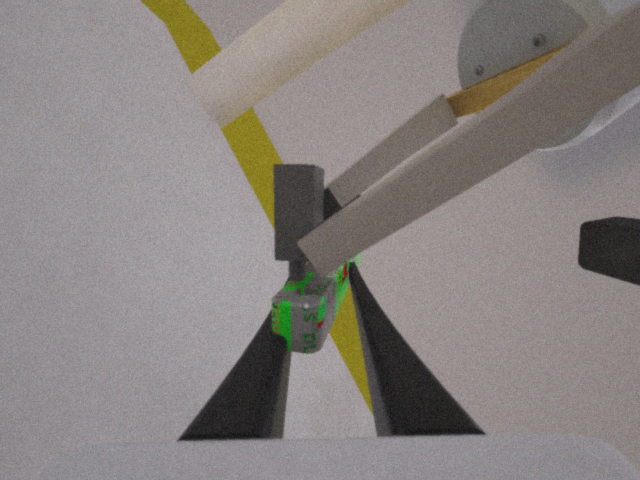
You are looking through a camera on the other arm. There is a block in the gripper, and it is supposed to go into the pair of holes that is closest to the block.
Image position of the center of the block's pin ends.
[303, 265]
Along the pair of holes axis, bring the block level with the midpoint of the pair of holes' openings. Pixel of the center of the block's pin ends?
[303, 270]
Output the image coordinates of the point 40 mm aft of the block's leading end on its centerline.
[304, 176]
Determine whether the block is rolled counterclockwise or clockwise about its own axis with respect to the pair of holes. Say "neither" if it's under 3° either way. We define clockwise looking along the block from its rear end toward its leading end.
counterclockwise
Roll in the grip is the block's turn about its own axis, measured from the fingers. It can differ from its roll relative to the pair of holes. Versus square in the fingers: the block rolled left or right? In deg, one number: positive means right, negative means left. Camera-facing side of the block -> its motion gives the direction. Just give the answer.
-14
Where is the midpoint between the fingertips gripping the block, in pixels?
[299, 239]
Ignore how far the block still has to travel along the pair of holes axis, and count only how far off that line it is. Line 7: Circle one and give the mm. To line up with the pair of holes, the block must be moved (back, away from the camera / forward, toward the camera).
Forward, toward the camera, 7.4 mm
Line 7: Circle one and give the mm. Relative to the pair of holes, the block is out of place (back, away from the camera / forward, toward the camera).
Back, away from the camera, 7.4 mm
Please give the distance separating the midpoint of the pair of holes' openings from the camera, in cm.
13.2 cm
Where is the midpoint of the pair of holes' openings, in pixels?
[316, 275]
